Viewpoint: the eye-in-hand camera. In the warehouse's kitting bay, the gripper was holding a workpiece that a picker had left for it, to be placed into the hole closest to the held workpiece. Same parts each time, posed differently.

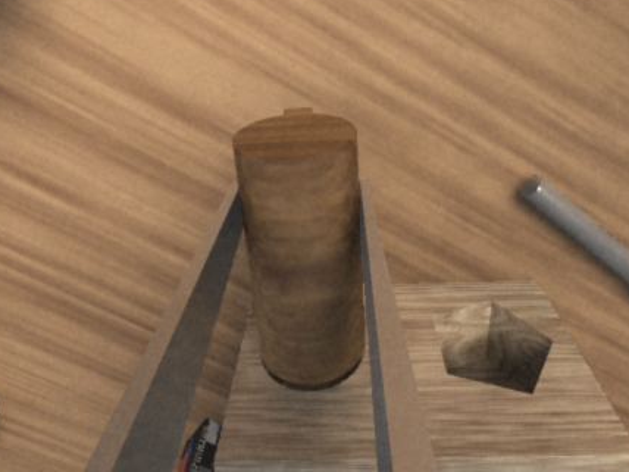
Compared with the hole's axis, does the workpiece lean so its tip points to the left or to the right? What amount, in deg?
right, 2°

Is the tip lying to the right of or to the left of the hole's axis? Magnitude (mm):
right, 0.3 mm

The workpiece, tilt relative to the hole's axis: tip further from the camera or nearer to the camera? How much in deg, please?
0°

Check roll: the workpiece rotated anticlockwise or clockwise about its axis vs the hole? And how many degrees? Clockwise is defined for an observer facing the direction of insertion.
anticlockwise, 2°

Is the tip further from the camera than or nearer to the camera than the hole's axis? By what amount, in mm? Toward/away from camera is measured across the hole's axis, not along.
nearer, 6.7 mm

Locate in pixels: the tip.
(313, 339)

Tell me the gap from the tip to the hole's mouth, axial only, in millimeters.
9.0 mm

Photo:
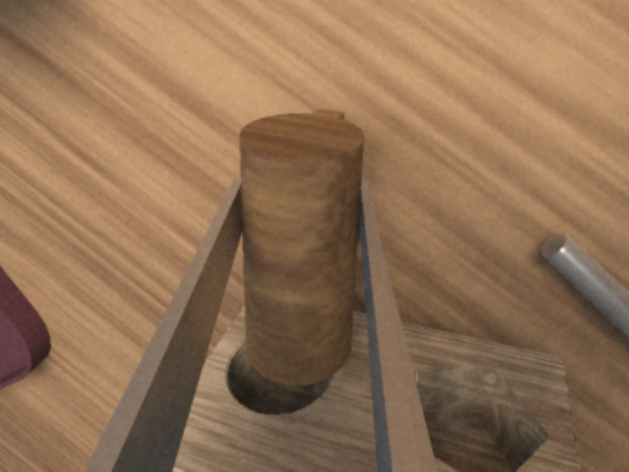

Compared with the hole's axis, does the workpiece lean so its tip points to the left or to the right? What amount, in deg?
left, 2°

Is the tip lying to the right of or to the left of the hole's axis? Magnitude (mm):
right, 6.0 mm

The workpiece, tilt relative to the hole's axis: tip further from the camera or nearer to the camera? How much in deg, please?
nearer, 1°

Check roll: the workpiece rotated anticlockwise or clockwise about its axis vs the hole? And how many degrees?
clockwise, 3°

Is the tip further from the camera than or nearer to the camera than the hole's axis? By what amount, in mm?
nearer, 1.0 mm

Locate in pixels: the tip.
(299, 340)

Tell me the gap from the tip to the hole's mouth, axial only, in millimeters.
10.0 mm

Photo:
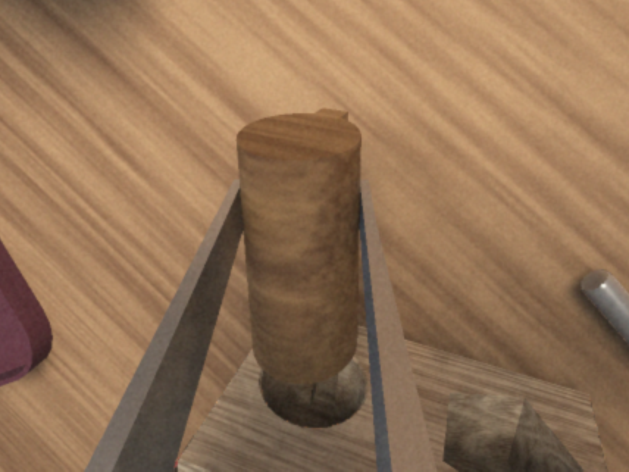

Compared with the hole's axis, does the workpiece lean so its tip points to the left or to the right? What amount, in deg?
right, 6°

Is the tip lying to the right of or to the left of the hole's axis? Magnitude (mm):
left, 4.1 mm

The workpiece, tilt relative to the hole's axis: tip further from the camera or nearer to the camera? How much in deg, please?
further, 4°

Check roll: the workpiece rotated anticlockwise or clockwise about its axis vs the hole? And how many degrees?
clockwise, 8°

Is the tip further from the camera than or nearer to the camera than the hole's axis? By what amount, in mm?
further, 1.2 mm

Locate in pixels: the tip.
(305, 339)

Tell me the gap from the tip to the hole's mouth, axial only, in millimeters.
13.8 mm

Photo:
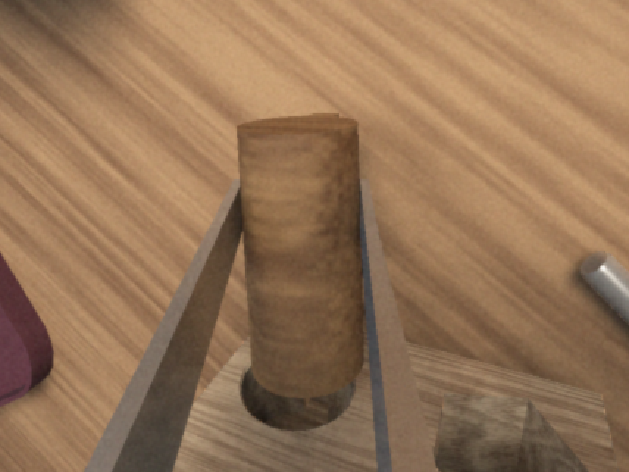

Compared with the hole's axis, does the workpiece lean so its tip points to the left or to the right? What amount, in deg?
right, 4°

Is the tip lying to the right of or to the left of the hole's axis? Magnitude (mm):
right, 2.7 mm

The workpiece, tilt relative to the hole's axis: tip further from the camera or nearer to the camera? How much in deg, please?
nearer, 6°

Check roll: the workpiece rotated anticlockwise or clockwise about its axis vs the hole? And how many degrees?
clockwise, 1°

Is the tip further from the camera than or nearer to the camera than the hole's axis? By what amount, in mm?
nearer, 1.9 mm

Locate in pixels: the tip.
(308, 358)

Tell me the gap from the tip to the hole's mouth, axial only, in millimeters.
9.5 mm

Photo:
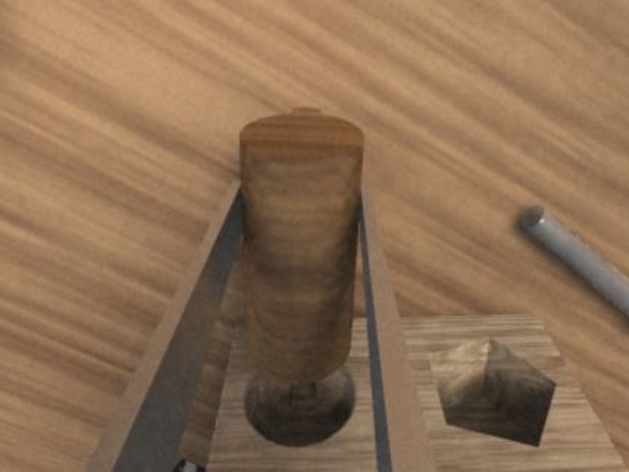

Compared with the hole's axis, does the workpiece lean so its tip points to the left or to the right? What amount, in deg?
left, 2°

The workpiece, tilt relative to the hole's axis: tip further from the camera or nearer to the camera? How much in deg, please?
0°

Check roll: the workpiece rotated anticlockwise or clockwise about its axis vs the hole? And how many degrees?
clockwise, 2°

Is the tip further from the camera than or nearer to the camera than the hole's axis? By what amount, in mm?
further, 8.0 mm

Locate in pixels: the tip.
(299, 339)

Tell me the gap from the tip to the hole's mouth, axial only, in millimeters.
12.3 mm

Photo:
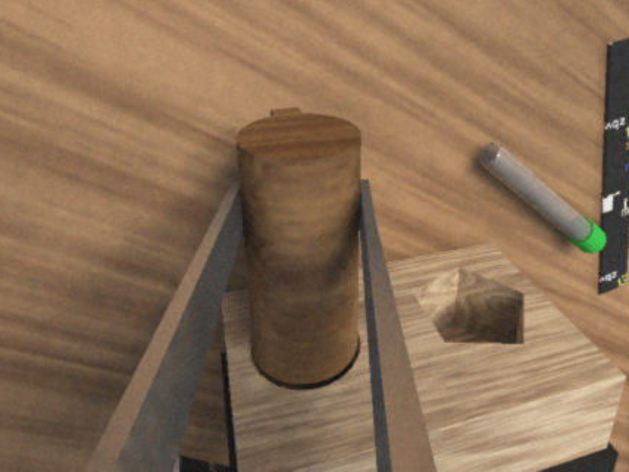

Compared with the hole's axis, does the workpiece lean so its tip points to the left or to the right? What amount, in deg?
0°

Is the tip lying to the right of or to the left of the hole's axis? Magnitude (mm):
0.0 mm

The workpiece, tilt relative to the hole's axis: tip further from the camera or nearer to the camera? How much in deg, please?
0°

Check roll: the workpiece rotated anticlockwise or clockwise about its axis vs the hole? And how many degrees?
0°

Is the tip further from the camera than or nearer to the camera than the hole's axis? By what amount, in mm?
further, 0.2 mm

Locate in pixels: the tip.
(305, 339)

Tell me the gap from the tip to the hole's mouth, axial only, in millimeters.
0.8 mm

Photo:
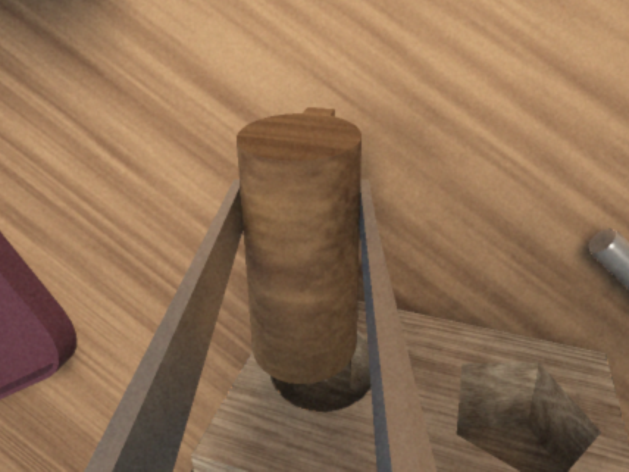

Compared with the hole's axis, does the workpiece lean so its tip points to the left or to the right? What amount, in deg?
0°

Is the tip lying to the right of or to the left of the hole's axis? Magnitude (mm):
left, 5.9 mm

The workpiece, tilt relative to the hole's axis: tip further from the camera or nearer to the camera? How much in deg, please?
0°

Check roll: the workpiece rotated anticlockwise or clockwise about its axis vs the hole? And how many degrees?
anticlockwise, 3°

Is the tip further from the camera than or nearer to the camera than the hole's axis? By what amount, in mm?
further, 1.1 mm

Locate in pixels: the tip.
(304, 339)

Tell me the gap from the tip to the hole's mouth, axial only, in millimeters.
8.5 mm
